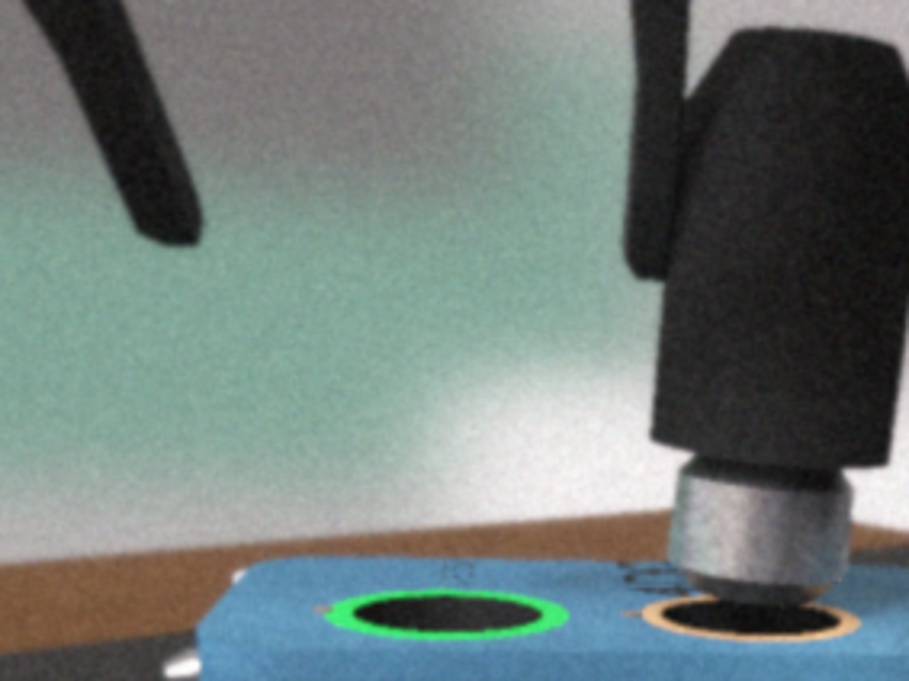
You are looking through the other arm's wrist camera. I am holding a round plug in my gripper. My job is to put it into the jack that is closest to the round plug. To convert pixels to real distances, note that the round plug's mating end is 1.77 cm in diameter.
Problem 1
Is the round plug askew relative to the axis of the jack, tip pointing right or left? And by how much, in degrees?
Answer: Left, 4°
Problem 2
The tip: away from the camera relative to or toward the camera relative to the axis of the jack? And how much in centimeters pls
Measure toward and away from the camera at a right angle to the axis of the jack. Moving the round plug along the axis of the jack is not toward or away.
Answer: 0.0 cm
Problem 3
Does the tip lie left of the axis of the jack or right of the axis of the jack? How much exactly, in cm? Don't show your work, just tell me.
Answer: 0.0 cm
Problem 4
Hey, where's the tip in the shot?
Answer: (753, 591)
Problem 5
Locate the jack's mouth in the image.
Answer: (750, 617)
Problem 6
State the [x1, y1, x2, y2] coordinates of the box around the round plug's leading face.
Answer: [692, 578, 814, 605]
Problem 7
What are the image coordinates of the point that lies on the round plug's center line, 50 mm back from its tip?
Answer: (813, 58)
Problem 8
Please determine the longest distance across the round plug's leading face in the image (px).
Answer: 123 px
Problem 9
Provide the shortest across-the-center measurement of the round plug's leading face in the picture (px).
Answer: 23 px
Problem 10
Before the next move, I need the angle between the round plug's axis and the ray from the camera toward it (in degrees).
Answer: 79°
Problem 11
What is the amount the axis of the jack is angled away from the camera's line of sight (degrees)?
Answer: 78°
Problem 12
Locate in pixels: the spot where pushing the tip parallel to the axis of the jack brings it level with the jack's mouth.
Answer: (752, 616)
